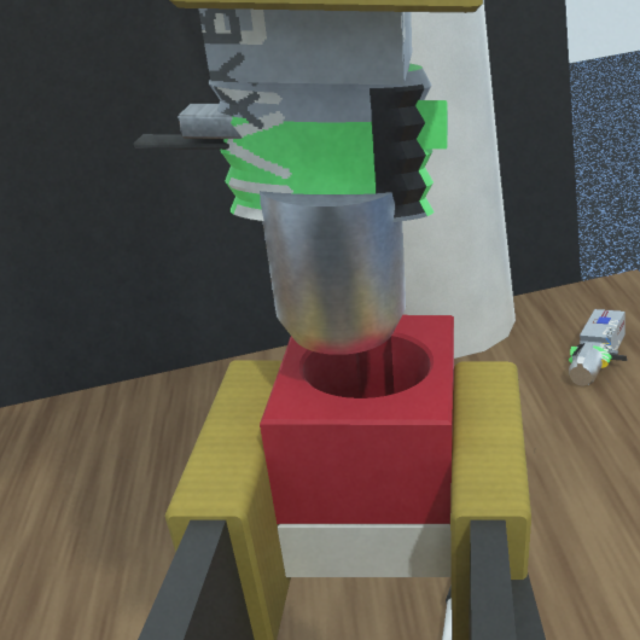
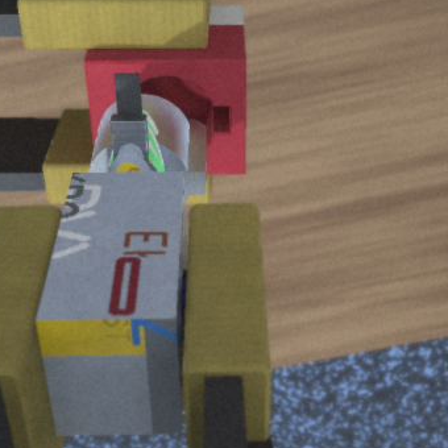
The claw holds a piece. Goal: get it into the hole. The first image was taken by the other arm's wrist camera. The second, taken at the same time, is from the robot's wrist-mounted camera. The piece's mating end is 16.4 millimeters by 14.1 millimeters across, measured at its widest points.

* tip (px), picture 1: (343, 329)
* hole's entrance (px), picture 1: (366, 361)
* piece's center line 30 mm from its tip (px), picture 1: (316, 34)
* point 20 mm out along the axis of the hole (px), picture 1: (354, 197)
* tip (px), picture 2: (146, 128)
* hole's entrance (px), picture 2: (168, 121)
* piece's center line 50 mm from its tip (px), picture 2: (118, 342)
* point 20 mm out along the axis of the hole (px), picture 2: (162, 185)
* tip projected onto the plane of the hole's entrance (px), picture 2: (148, 110)
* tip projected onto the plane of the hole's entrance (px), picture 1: (347, 375)
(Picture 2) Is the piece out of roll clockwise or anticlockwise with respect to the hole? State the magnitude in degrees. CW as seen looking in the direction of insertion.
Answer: 0°
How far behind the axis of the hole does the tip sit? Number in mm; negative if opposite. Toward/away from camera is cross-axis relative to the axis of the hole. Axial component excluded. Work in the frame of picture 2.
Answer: -1.4
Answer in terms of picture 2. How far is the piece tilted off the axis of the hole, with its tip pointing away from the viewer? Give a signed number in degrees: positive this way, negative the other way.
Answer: 0
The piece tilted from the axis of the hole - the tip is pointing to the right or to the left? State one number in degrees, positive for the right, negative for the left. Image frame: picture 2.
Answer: 0
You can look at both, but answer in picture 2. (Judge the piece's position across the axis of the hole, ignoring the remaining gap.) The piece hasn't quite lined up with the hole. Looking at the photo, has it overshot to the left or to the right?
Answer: It has overshot to the left.
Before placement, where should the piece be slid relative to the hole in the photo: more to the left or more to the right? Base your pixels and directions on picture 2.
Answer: It should be slid more to the right.
